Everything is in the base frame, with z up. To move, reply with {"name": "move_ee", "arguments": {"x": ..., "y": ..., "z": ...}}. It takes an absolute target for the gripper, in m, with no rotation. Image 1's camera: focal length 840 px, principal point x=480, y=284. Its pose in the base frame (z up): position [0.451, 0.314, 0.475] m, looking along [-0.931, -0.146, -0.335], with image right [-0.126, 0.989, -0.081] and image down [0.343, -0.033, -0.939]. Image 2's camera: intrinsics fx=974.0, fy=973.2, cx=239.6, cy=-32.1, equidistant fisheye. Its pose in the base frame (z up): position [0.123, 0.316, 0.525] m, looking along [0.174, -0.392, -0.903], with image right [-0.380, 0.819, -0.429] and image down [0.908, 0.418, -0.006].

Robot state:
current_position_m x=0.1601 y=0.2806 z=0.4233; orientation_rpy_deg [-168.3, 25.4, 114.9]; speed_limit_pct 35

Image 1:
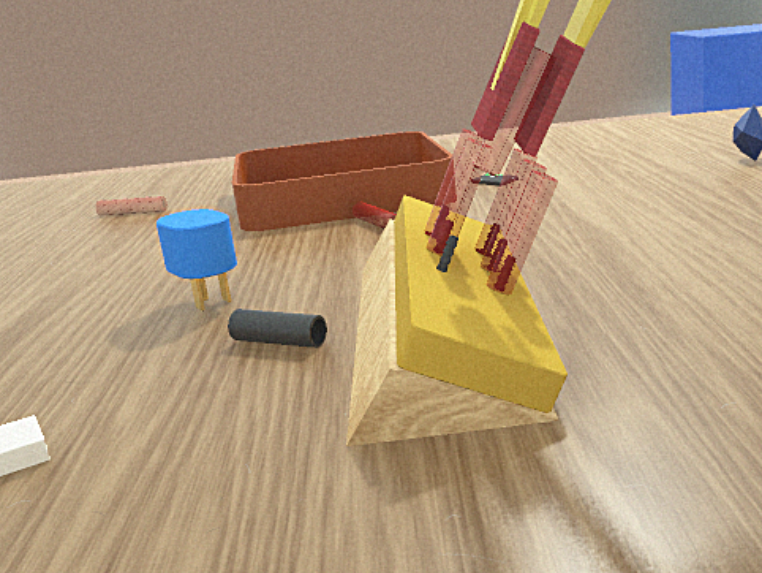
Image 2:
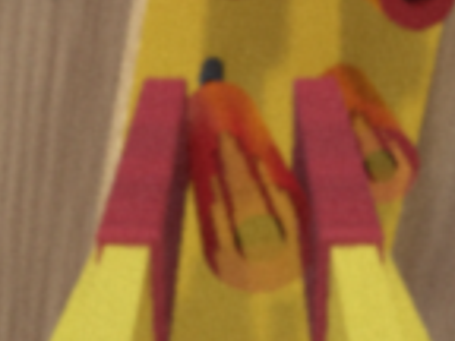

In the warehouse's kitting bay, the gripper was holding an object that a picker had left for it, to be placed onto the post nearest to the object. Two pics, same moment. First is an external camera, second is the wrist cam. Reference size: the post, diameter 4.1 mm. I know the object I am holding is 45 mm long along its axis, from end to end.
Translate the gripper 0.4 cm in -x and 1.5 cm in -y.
{"name": "move_ee", "arguments": {"x": 0.1561, "y": 0.2656, "z": 0.4233}}

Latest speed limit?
35%

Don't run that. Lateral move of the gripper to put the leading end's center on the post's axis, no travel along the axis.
{"name": "move_ee", "arguments": {"x": 0.1614, "y": 0.2793, "z": 0.4241}}
